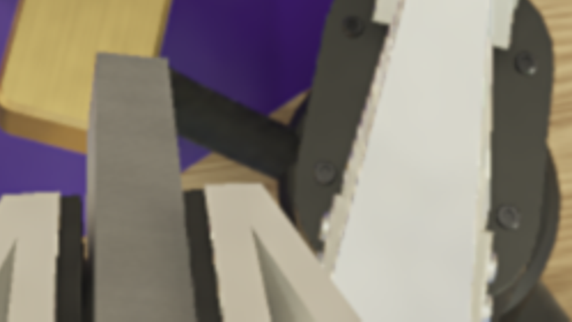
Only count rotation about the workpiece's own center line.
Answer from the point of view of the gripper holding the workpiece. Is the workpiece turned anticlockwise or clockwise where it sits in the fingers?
clockwise
